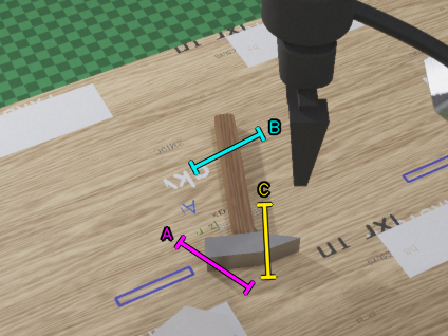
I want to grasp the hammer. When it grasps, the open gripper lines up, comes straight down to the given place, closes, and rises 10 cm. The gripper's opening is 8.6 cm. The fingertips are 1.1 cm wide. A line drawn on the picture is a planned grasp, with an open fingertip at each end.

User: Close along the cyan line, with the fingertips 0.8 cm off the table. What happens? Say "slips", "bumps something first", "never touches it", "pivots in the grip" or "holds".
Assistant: pivots in the grip
